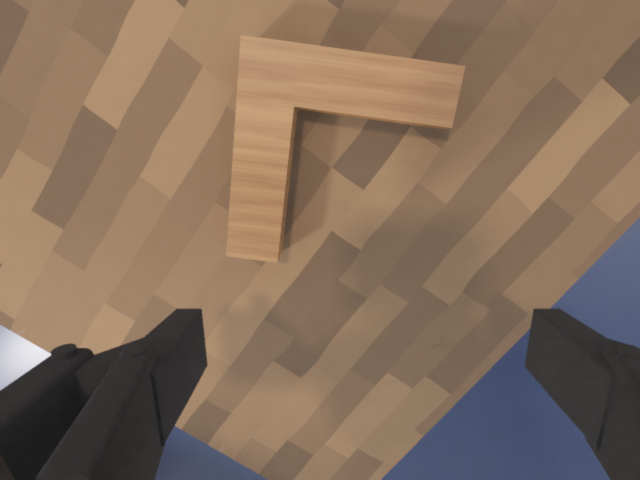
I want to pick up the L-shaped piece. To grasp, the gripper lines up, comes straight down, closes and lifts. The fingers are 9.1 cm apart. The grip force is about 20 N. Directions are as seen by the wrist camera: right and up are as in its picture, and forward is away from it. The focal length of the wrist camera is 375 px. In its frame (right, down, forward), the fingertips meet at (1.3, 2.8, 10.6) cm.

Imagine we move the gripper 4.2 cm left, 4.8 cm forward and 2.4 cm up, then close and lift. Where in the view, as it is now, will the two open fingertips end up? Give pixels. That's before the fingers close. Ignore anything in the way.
(139, 250) and (360, 249)

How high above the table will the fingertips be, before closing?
0.5 cm

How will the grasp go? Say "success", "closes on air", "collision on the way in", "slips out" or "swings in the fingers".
success

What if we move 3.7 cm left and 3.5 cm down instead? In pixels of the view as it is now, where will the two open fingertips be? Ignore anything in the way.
(74, 460) and (395, 464)
